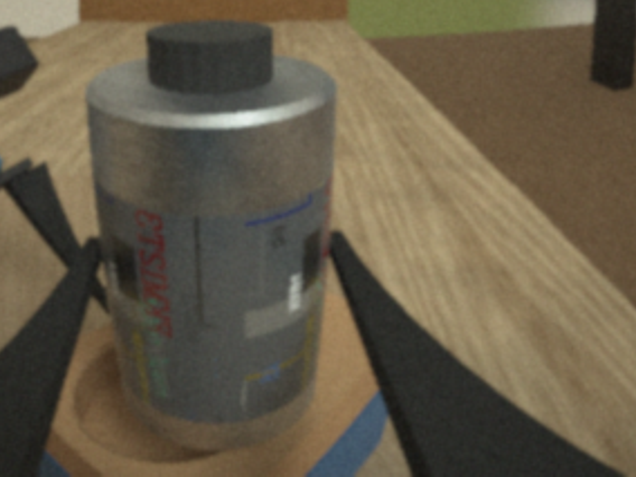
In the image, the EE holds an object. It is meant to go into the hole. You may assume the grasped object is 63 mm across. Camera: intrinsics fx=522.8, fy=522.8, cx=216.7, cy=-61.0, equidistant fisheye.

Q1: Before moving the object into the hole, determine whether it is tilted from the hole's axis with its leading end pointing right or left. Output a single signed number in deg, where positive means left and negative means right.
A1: 0
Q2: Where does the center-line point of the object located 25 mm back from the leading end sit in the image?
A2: x=217, y=333
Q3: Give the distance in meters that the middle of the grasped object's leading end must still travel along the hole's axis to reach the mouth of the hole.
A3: 0.0054 m
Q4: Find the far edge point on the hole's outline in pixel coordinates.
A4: x=166, y=332
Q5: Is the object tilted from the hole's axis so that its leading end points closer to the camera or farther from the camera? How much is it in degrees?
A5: 1° farther
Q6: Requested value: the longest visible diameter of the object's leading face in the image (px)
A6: 179
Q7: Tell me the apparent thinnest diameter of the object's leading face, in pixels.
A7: 119
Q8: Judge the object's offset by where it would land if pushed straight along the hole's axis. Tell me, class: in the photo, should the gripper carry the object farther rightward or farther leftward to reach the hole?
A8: It should carry it farther leftward.
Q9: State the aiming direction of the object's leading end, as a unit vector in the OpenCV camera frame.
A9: [0.02, 1.00, 0.00]
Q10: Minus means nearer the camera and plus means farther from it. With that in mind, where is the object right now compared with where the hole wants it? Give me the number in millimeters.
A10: -2.7 mm
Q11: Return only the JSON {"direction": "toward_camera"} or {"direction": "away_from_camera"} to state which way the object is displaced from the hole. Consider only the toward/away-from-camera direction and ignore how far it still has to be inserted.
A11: {"direction": "toward_camera"}
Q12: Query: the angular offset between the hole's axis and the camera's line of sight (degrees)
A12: 42
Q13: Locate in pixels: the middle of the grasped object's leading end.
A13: x=219, y=382
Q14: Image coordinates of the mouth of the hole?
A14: x=167, y=389
